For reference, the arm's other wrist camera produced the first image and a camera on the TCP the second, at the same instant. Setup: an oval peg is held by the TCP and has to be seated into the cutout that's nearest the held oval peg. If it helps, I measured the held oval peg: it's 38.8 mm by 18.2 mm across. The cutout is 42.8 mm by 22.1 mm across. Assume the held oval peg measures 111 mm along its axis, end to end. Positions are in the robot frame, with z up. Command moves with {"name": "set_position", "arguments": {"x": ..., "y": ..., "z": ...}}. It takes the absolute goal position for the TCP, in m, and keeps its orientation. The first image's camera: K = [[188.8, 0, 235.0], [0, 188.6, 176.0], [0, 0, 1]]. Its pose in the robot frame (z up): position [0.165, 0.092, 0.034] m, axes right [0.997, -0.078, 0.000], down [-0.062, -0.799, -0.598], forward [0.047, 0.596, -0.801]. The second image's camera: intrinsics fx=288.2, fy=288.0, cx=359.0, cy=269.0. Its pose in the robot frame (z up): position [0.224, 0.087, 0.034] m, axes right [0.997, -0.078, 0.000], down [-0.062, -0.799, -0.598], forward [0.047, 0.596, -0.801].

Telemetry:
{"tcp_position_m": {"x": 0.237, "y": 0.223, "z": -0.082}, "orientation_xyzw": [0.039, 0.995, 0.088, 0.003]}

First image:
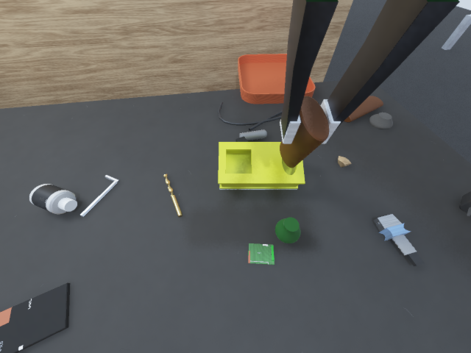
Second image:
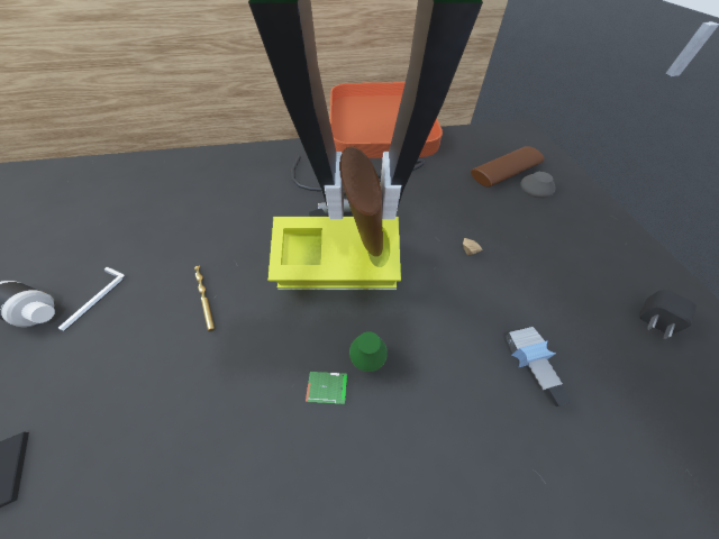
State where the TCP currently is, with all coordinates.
{"x": 0.237, "y": 0.223, "z": -0.082}
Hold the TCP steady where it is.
{"name": "set_position", "arguments": {"x": 0.237, "y": 0.223, "z": -0.082}}
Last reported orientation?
[0.039, 0.995, 0.088, 0.003]
